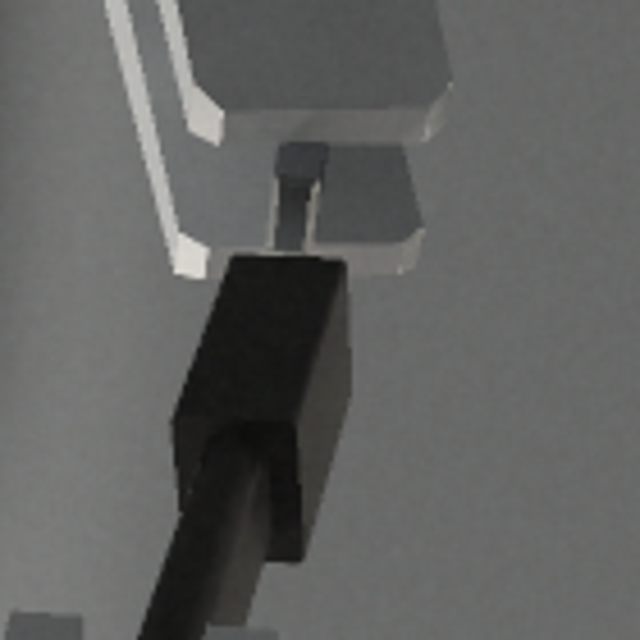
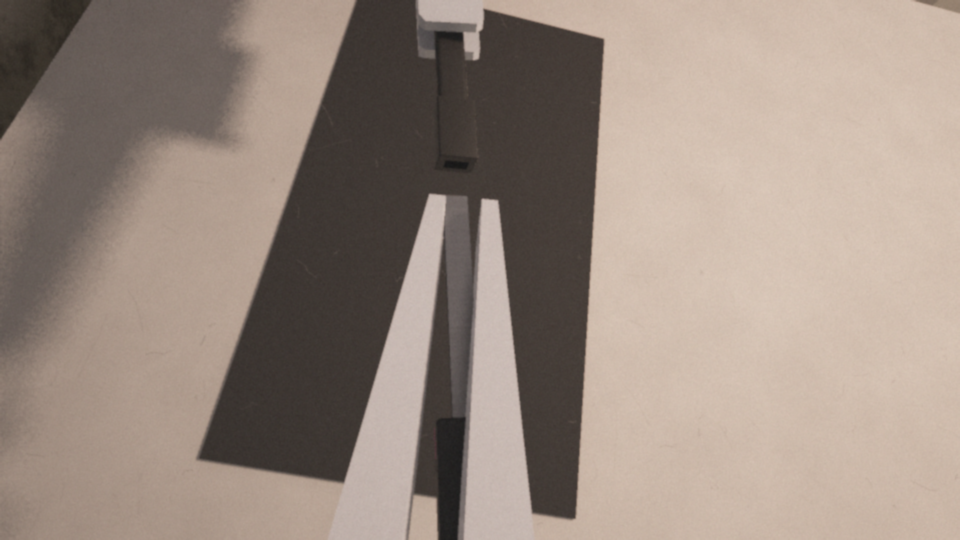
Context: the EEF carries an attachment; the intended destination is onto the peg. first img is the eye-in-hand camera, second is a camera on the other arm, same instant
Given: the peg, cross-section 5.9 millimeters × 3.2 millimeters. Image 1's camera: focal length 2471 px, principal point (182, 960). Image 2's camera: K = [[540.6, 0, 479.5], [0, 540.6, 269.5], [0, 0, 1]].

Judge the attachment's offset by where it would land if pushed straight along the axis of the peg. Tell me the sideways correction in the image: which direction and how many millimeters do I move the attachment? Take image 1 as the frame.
Left, 1.2 mm
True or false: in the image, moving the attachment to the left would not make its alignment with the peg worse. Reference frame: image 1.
True
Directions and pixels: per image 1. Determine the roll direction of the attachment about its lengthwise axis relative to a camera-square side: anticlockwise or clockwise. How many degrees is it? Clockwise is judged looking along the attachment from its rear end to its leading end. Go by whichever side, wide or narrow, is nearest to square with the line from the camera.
Anticlockwise, 19 deg
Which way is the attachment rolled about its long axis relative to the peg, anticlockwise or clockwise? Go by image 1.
Anticlockwise
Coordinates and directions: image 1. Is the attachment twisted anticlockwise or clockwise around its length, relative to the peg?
Anticlockwise
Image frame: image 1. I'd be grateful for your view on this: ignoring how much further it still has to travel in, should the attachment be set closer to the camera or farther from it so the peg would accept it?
closer
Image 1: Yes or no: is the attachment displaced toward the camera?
No
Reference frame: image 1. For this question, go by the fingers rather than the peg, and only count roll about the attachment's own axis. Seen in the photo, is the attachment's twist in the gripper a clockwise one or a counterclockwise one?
It's a counterclockwise twist.
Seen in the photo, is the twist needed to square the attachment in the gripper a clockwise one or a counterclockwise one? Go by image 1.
It's a clockwise twist.
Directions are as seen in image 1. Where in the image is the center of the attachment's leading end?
(292, 324)
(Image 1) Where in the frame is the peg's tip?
(291, 219)
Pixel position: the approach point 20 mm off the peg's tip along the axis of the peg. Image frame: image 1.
(262, 392)
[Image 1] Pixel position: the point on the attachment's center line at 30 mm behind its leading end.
(199, 612)
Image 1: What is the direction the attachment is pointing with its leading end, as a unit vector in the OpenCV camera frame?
[0.21, -0.72, 0.66]
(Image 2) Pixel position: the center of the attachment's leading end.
(456, 164)
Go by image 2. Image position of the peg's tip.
(454, 197)
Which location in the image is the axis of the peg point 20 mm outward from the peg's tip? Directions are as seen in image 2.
(451, 134)
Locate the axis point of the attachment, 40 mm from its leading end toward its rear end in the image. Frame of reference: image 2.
(449, 44)
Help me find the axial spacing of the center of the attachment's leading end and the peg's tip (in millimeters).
10.9 mm
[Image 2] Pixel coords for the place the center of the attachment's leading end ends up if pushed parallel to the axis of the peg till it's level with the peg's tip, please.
(458, 200)
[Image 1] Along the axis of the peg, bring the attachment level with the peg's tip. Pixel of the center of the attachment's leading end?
(307, 233)
